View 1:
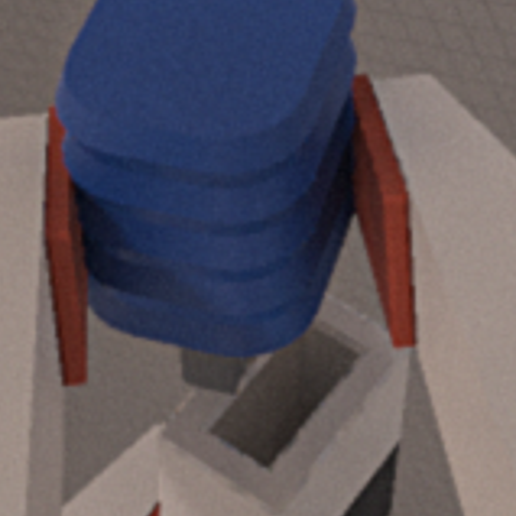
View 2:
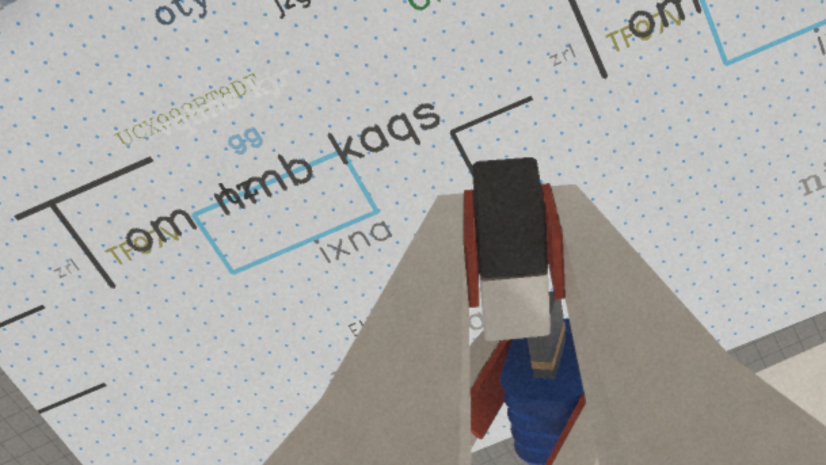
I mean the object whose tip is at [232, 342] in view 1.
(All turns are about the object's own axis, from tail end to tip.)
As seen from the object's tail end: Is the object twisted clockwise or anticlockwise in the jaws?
Clockwise
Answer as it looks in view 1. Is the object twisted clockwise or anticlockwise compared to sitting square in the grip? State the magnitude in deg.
Clockwise, 23°
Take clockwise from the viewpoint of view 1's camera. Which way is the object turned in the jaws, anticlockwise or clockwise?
Clockwise
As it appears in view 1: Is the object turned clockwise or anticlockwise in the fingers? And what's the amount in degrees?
Clockwise, 23°
